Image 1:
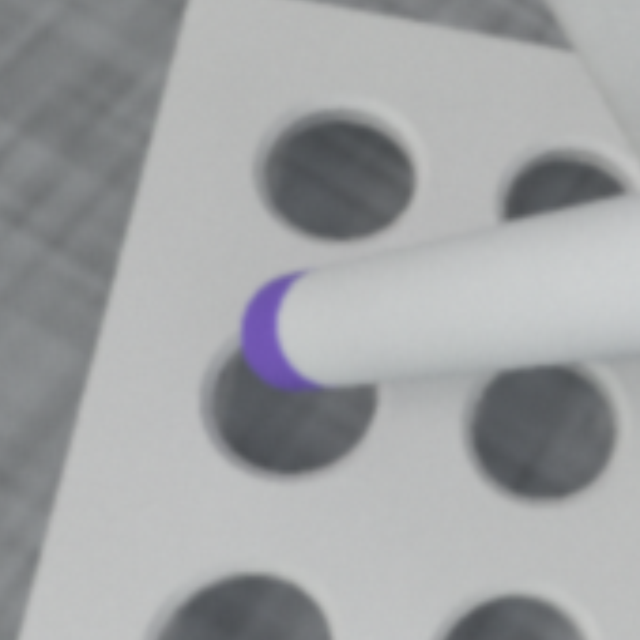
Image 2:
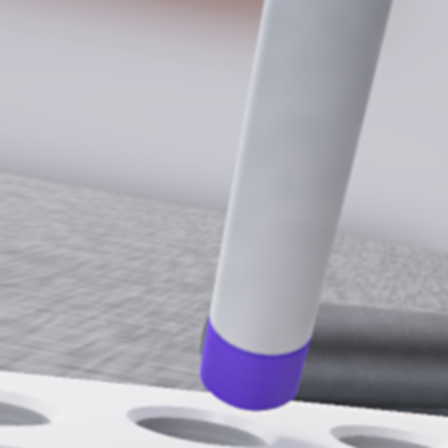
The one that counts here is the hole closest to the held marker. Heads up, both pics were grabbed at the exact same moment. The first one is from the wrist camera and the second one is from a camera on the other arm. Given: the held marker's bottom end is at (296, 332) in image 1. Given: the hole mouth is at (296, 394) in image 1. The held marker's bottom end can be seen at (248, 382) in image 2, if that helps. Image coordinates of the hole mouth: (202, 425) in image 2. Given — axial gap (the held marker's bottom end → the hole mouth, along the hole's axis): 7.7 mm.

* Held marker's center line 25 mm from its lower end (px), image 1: (383, 317)
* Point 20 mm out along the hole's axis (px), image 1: (292, 356)
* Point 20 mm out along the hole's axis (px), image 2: (222, 305)
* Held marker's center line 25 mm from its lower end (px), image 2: (274, 258)
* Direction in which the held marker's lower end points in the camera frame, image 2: [-0.17, 0.73, 0.66]
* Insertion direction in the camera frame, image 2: [-0.17, 0.96, 0.22]
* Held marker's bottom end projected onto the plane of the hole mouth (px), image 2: (241, 427)
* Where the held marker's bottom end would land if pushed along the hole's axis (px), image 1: (297, 347)

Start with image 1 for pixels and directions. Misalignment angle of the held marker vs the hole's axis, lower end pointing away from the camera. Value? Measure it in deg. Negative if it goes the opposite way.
+15

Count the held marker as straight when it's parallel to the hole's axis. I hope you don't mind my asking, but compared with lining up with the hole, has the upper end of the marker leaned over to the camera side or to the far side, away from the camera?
Camera side

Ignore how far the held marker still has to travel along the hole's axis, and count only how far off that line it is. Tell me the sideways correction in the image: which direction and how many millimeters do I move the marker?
Left, 0.7 mm

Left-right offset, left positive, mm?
-0.7 mm

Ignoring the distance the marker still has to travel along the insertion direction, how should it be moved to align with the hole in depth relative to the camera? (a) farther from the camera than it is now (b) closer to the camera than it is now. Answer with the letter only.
b
